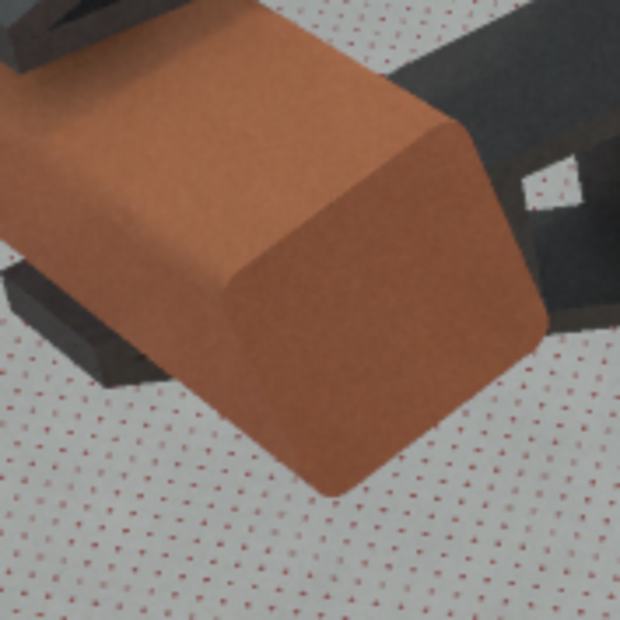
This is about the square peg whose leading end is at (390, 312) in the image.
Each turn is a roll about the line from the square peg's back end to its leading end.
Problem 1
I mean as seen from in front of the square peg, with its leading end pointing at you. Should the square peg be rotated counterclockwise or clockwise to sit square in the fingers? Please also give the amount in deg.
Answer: 12° clockwise
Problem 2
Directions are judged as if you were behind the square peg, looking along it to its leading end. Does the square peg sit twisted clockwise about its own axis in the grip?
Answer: Yes
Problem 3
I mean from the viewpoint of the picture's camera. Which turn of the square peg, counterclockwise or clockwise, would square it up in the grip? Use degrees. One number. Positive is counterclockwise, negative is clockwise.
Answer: -12
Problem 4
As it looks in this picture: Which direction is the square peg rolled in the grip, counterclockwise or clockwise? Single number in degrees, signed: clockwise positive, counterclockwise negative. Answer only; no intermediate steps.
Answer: -12
